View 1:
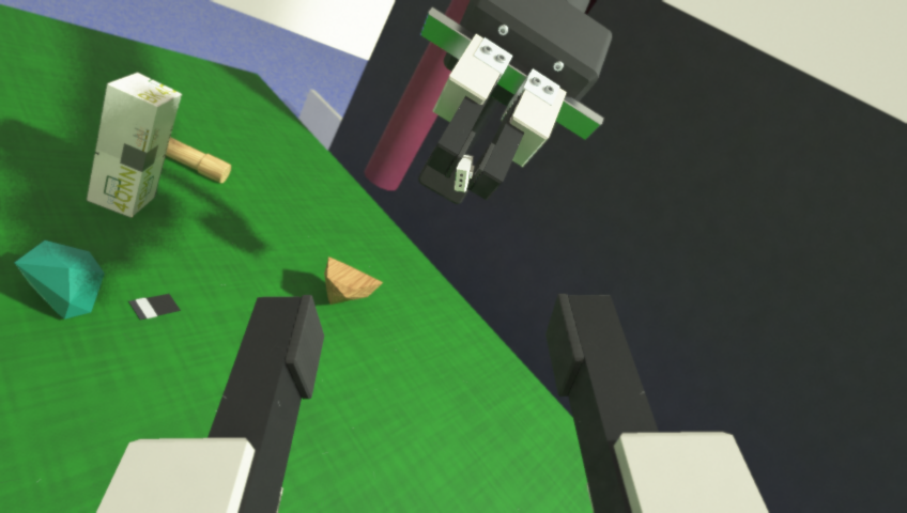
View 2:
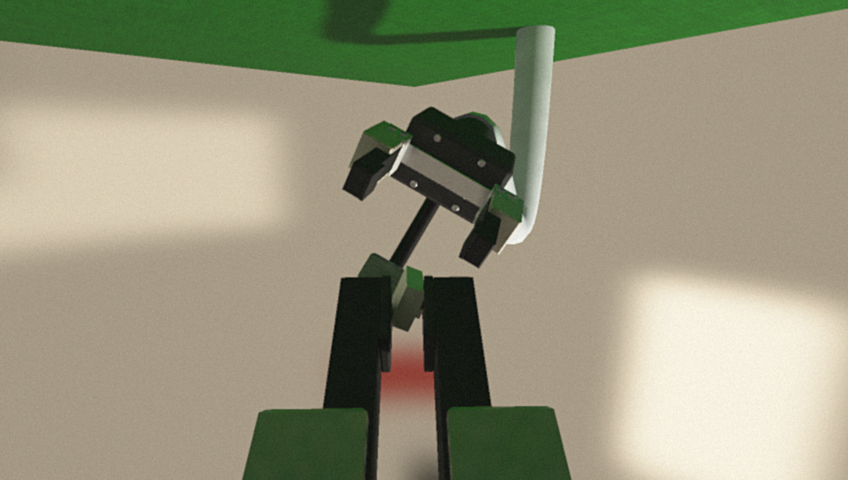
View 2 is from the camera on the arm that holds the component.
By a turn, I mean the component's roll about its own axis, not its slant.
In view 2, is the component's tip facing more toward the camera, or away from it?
away
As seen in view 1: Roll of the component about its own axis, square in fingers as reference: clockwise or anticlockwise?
anticlockwise
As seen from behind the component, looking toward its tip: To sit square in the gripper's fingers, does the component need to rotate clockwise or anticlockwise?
anticlockwise
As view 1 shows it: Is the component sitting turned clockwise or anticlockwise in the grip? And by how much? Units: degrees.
23° anticlockwise
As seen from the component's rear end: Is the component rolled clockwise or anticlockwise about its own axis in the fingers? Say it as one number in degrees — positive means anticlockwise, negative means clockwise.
-23
